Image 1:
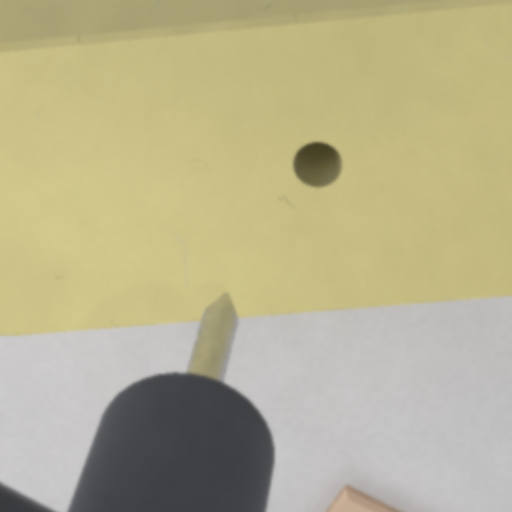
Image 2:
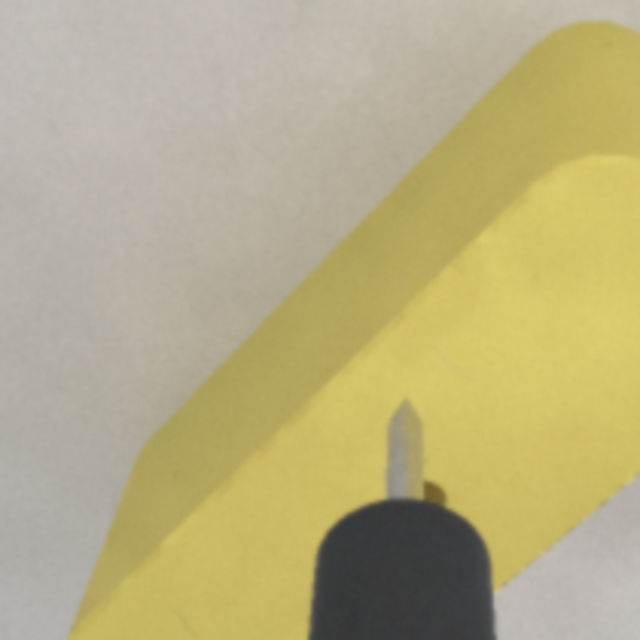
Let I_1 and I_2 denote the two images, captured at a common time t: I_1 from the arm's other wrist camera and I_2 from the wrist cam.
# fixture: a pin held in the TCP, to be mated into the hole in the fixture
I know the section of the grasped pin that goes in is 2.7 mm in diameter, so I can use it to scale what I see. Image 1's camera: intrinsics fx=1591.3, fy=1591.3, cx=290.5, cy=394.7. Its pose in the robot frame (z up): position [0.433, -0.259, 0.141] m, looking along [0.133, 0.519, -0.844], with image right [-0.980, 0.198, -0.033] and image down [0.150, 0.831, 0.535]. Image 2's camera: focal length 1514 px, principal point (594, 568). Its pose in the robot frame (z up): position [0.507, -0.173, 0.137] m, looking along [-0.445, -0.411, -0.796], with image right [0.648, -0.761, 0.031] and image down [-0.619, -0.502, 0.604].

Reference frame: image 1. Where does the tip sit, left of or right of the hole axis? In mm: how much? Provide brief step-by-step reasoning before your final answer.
Tip at (226, 294), hole at (317, 164)
Gap along the axis ≈ 3.2 mm
Pushed straight in, it lands at (229, 274)
Its miss has a component of 77.0 px left
Scale that way ≈ 13.08 px/mm
Offset = 77.0 / 13.08 = 5.9 mm
Answer: 5.9 mm left

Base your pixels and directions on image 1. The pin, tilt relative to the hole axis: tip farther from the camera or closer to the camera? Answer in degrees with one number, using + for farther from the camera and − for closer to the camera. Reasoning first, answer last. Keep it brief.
If it were straight, the pin would be seen about 29° from end-on
It's seen about 28° from end-on
Its tail end leans 29 - 28 = 1° closer to the camera, so its tip points farther from the camera
Answer: 1

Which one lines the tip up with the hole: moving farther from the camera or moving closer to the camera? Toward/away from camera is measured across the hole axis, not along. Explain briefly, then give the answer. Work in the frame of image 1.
Image 1: tip at (226, 294), hole at (317, 164)
Image 2: tip at (406, 399), hole at (424, 498)
Let g be the gap along the axis, d the offset away from image 1's camera, and s the offset to the right in image 1
s ≈ -5.9 mm
In image 1 it looks 10.1 mm out along the axis: 0.41 g + 0.91 d + 0.05 s = 10.1
In image 2 it looks -7.5 mm out along the axis: 0.57 g - 0.61 d + 0.54 s = -7.5
Solving: g = 3.1 mm, d = 10.0 mm
Answer: Closer

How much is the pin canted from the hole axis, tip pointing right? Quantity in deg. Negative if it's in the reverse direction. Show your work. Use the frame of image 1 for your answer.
Tip at (226, 294)
20 mm back along its center line: (190, 431)
If it were straight, that would be at (206, 440)
The difference has a component of 16.8 px left
At about 15.23 px/mm, that's 16.8 / 15.23 = 1.1 mm
Its tail end leans asin(1.1 / 20) = 3° that way, so its tip points right
Answer: 3
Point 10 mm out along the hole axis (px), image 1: (314, 224)
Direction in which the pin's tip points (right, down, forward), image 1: [0.09, -0.51, 0.86]
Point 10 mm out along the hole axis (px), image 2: (417, 570)
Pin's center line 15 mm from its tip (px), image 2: (404, 508)
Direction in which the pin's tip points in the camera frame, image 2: [-0.09, -0.60, 0.80]
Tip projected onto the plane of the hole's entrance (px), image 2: (408, 379)
